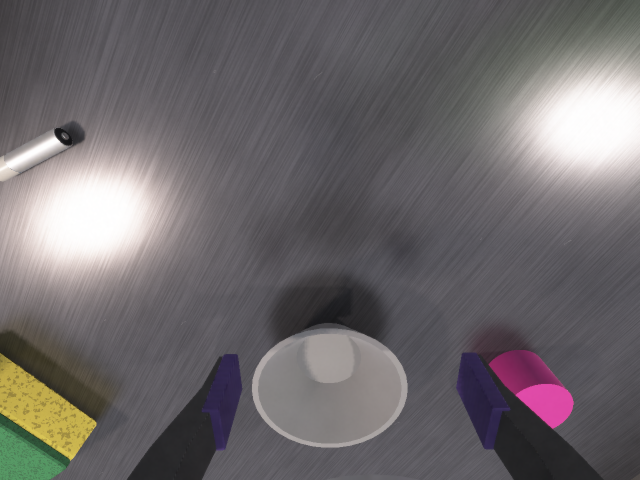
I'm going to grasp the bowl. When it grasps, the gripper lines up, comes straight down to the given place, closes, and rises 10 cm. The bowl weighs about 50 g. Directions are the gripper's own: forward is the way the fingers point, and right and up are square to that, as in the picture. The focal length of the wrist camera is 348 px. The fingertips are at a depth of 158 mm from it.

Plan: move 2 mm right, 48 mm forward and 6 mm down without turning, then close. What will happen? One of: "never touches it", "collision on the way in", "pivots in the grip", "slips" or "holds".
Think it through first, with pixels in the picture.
Open fingertips: (262, 321) and (431, 320)
Their height above the table: 14 mm
Way in: clear.
The fingers overlap it by 19 mm from their tips.
They meet a corner or a slope.
That's too steep for friction to hold.
Answer: slips

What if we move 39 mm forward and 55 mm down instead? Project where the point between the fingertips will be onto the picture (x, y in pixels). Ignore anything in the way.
(343, 395)

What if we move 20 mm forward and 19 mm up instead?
(346, 311)

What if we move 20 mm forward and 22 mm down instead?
(345, 377)

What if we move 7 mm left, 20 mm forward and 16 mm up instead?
(331, 315)
